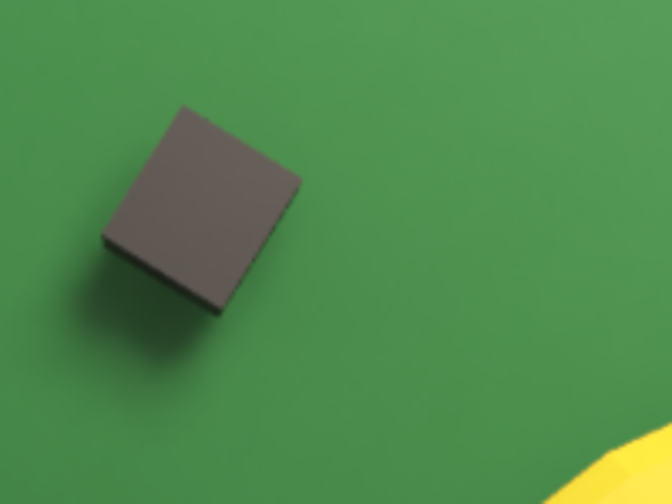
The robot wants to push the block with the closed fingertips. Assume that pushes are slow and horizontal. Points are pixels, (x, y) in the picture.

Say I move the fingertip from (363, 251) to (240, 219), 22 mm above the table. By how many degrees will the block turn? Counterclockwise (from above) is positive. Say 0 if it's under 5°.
0
